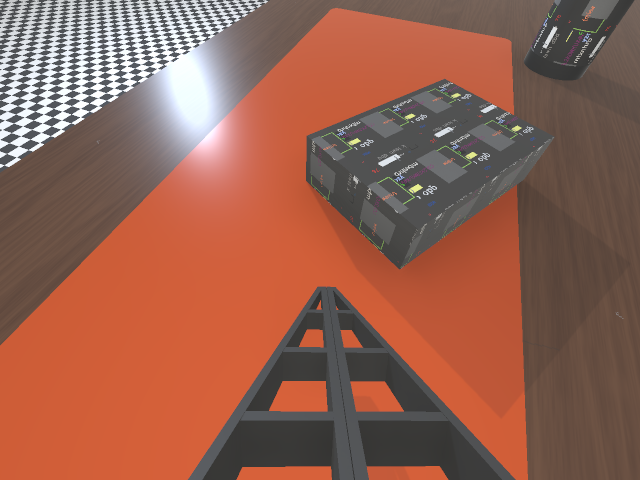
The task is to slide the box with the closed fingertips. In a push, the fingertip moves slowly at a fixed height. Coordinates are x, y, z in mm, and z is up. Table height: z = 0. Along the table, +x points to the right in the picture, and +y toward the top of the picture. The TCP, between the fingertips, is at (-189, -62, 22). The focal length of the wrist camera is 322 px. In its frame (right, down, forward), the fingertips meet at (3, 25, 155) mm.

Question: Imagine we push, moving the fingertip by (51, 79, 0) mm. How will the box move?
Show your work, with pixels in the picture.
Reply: The push goes from (326, 291) to (403, 182).
In the picture, it goes mostly up.
The center of mass is at (425, 159).
The push's line passes through the center of mass.
Pushing up, through the center of mass, slides it with almost no turn.
Answer: It slides along with almost no turn.
